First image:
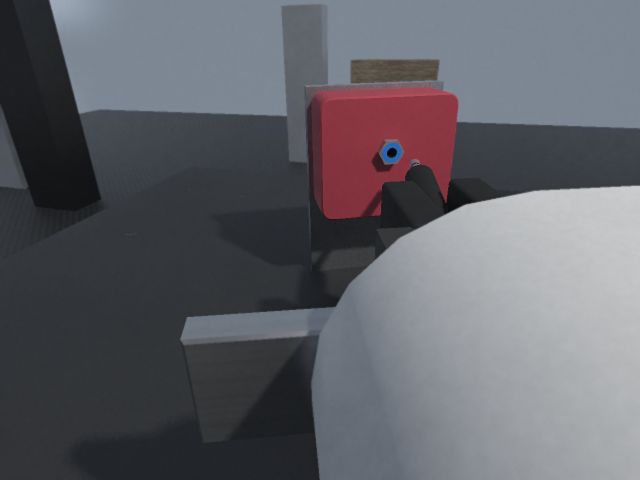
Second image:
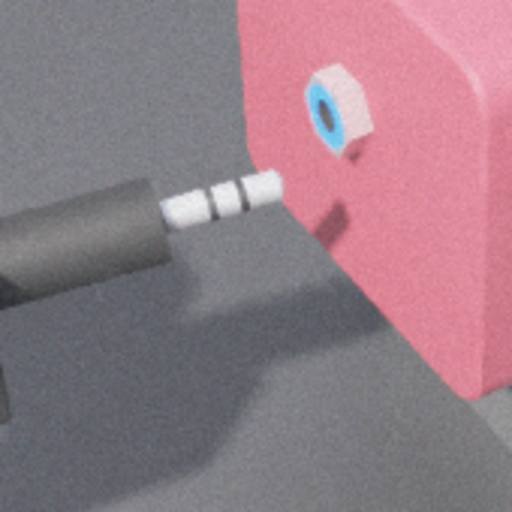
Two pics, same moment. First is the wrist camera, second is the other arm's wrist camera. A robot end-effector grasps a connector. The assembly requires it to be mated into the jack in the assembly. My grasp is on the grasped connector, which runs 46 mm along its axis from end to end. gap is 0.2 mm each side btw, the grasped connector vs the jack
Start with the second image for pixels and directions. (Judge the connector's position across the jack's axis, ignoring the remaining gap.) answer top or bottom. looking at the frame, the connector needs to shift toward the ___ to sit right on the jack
top
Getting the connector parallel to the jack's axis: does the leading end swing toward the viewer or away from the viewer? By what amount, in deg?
Away, 14 degrees
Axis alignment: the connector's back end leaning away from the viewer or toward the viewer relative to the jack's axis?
Away
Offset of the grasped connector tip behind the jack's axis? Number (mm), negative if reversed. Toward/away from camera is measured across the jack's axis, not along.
-2.9
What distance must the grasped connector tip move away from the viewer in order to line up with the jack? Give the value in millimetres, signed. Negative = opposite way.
2.9
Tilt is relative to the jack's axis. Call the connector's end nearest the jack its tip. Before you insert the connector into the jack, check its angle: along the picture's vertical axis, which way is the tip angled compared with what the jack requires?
Down
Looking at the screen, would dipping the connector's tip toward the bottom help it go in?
No
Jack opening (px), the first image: (391, 152)
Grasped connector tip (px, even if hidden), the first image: (414, 163)
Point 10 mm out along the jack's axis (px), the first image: (400, 159)
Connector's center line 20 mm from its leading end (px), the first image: (421, 185)
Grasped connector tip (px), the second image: (282, 184)
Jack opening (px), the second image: (326, 116)
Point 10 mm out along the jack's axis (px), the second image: (247, 146)
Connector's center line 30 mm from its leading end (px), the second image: (14, 259)
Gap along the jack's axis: 8.9 mm
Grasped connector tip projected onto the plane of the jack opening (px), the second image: (352, 156)
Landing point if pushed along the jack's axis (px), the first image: (405, 156)
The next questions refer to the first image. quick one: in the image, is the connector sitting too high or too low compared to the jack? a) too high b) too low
b
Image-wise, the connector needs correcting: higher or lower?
Higher
